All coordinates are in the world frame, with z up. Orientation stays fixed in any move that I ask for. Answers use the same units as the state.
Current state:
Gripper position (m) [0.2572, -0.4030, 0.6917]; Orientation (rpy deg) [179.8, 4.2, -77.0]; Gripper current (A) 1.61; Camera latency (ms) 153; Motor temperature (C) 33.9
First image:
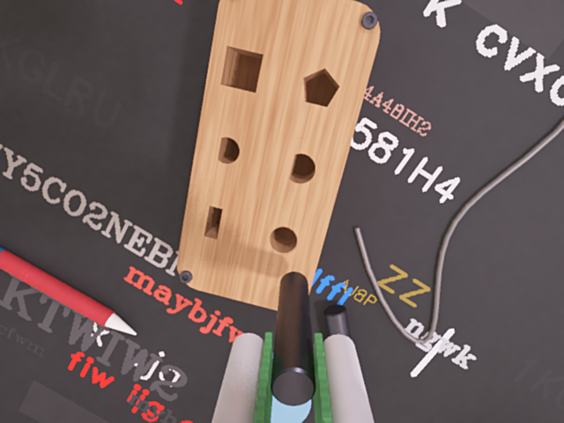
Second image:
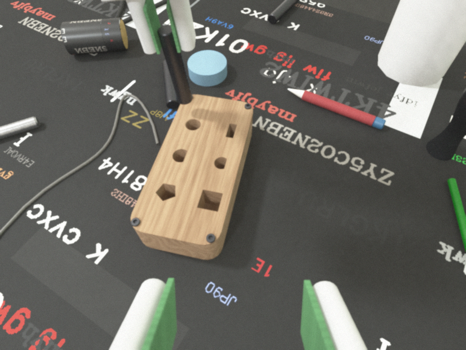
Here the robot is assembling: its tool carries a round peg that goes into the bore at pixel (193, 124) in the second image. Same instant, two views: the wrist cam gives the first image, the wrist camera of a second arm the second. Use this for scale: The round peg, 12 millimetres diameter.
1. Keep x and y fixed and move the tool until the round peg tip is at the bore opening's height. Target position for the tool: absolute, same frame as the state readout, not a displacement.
[0.2572, -0.4030, 0.6788]
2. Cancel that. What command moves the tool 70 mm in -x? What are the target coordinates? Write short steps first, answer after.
Now at [0.2572, -0.4030, 0.6917]
Move by [-0.0700, 0.0000, 0.0000]
x: 0.2572 - 0.0700 = 0.1872
y: -0.4030 + 0.0000 = -0.4030
z: 0.6917 + 0.0000 = 0.6917
So: [0.1872, -0.4030, 0.6917]
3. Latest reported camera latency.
153 ms
